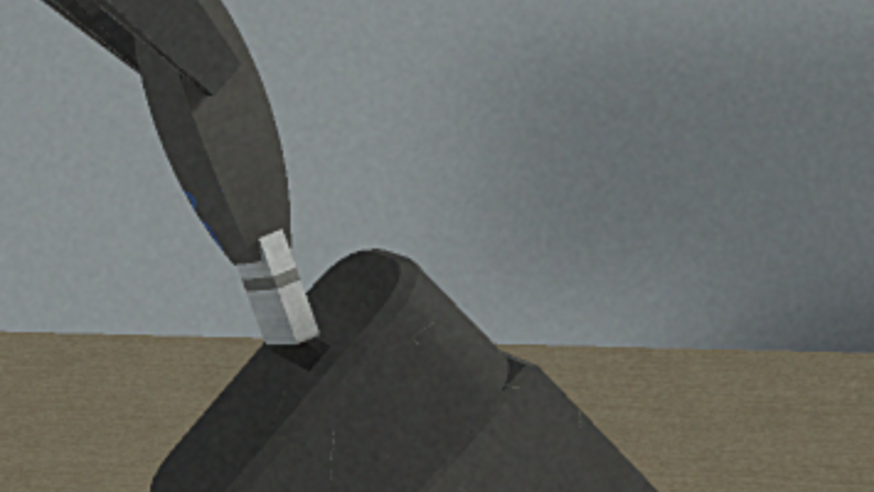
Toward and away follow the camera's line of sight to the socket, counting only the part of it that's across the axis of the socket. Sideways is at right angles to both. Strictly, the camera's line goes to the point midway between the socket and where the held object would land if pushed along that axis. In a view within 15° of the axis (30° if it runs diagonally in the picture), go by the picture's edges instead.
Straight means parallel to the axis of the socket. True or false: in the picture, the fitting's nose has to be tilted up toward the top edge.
True

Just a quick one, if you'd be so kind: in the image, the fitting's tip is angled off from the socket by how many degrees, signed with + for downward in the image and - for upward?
+26°

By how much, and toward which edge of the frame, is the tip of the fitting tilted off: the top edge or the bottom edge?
26° toward the bottom edge

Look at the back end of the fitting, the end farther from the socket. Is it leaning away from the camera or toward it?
Away

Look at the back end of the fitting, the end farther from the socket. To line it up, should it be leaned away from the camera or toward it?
Toward it

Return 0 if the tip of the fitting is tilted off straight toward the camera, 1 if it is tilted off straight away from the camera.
0
